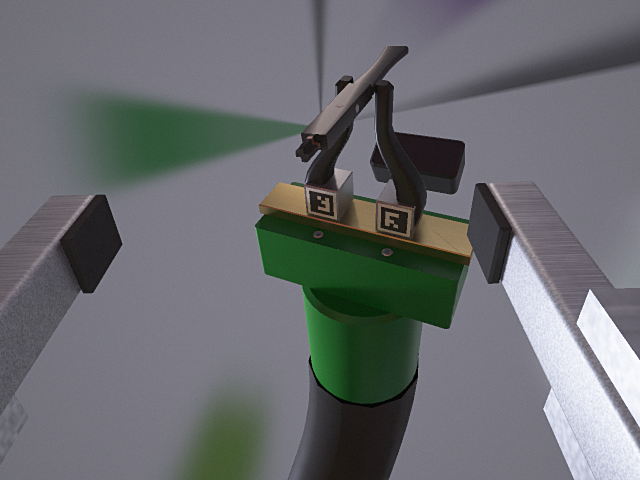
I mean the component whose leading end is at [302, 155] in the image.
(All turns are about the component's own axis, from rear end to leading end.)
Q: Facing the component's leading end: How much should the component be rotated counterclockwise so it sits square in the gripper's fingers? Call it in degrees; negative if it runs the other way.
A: -6
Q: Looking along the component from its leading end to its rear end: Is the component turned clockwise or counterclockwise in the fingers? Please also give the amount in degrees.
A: 6° counterclockwise
